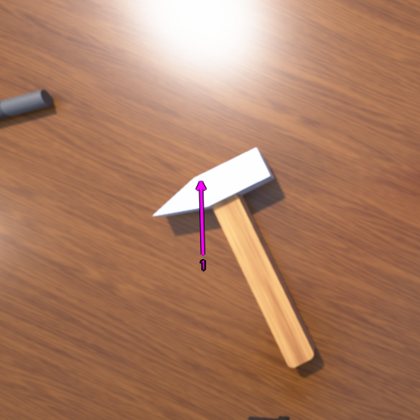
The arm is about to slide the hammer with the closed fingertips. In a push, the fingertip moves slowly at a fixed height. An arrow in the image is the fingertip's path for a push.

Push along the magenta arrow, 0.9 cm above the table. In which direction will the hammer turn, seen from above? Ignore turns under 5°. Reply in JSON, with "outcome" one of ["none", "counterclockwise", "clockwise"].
{"outcome": "clockwise"}
